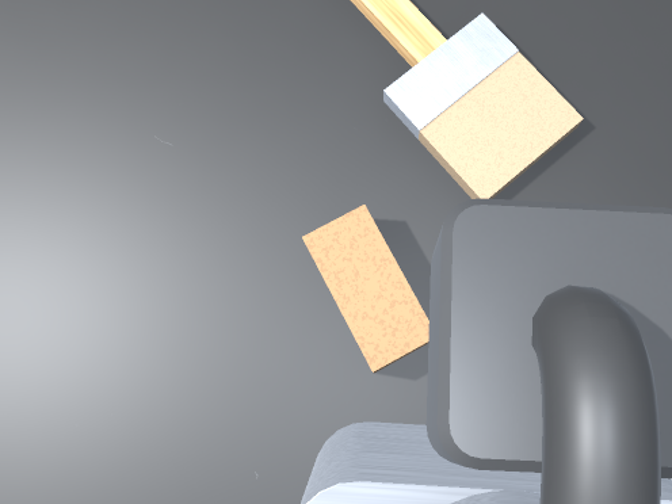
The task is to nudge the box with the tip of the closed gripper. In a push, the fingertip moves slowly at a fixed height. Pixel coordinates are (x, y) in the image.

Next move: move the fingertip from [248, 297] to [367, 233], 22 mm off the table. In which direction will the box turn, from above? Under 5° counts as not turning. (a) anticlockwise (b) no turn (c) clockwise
c
